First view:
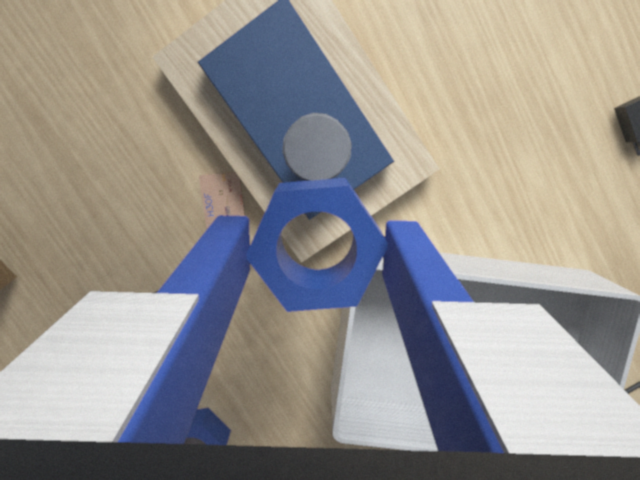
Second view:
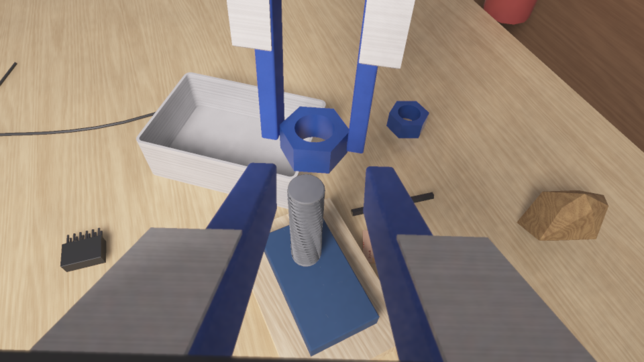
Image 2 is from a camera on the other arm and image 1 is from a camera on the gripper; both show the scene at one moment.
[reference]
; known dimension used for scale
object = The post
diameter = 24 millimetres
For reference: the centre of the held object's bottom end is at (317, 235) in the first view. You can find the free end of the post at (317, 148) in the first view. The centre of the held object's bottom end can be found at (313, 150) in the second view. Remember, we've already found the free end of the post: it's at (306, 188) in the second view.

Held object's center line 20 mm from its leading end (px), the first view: (316, 250)
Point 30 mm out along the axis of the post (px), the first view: (316, 151)
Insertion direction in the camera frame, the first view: [0.00, -0.21, 0.98]
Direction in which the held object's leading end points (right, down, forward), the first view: [0.00, -0.24, 0.97]
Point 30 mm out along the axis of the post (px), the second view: (306, 156)
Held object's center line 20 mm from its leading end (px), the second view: (314, 128)
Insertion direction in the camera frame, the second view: [-0.03, 0.60, 0.80]
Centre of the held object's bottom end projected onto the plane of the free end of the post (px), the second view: (313, 152)
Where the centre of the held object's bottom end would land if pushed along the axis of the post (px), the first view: (317, 234)
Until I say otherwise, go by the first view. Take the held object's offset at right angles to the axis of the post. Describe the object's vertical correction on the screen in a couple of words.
Move it up
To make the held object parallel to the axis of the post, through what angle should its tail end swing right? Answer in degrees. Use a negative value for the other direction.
0
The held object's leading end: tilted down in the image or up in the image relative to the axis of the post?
Up
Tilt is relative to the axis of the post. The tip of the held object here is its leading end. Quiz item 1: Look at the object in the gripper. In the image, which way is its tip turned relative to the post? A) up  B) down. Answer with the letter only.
A
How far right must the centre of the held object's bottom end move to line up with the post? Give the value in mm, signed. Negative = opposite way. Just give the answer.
-0.1
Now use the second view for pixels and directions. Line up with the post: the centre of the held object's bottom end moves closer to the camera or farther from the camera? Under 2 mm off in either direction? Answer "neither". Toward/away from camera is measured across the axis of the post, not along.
Closer
